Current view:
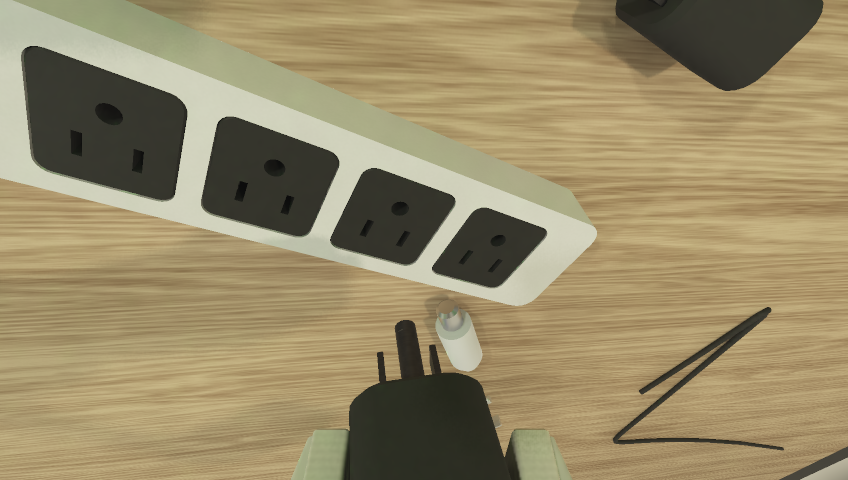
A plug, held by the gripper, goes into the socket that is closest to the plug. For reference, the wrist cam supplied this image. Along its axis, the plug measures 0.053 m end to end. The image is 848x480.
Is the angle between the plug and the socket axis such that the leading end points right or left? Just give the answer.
left
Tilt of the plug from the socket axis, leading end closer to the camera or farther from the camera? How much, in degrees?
farther, 7°
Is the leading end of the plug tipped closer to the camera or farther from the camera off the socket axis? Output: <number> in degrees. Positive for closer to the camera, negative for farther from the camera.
-7
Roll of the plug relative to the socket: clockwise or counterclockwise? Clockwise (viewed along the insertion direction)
counterclockwise
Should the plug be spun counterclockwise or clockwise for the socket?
Clockwise
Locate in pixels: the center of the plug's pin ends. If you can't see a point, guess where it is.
[405, 341]
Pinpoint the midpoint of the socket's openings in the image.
[391, 222]
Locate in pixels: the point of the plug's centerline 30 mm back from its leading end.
[426, 472]
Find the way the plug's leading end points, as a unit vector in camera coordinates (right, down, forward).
[-0.16, -0.59, 0.79]
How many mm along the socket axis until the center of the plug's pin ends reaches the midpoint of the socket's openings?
43 mm
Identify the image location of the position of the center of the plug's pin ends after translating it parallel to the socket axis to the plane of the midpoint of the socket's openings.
[392, 224]
